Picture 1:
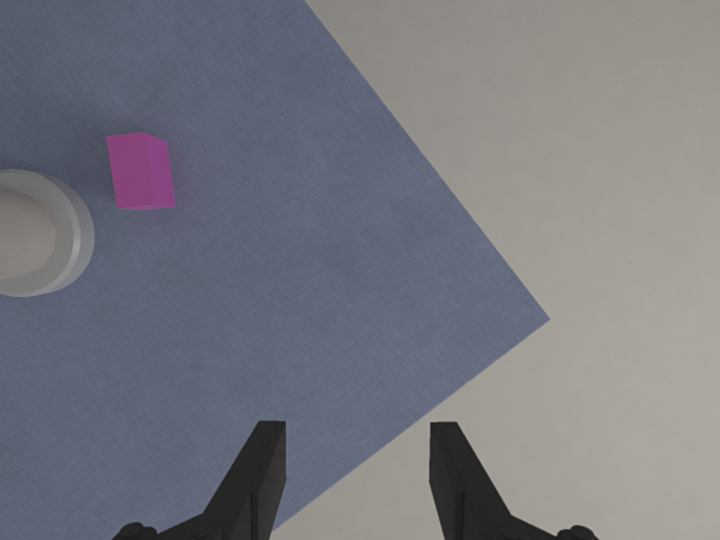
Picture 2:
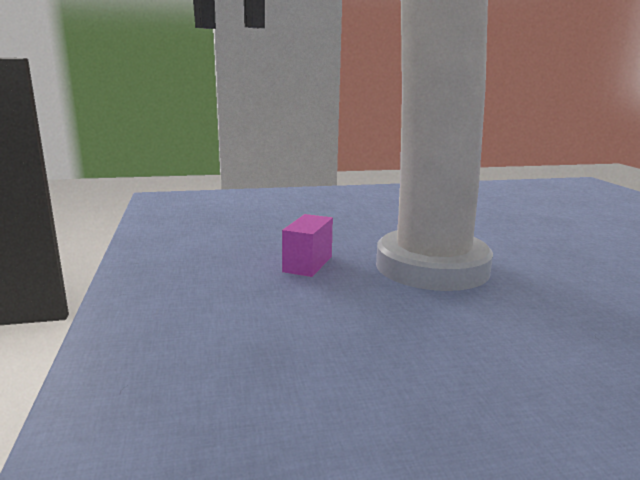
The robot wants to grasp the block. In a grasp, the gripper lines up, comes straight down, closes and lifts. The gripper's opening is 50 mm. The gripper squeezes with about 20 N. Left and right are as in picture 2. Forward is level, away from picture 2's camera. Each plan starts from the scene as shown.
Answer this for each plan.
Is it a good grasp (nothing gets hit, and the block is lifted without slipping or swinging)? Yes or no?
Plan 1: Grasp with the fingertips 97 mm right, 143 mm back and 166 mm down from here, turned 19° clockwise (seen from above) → No
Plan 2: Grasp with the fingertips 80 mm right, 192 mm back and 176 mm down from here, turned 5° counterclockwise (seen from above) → Yes
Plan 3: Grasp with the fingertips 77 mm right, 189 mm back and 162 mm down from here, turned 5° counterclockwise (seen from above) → Yes
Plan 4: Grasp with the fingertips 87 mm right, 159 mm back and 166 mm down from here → Yes
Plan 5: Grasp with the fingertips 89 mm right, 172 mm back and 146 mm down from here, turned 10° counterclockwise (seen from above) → No
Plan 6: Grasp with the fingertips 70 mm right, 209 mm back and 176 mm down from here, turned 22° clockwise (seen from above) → No
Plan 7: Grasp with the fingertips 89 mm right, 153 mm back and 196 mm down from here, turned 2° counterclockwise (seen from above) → No
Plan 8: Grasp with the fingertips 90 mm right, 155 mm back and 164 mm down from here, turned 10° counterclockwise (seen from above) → Yes
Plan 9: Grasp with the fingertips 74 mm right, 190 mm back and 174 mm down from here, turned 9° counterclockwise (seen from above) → Yes
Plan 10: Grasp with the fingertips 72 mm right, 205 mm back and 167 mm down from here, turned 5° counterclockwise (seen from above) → No
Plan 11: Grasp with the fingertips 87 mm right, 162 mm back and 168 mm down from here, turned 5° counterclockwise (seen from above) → Yes
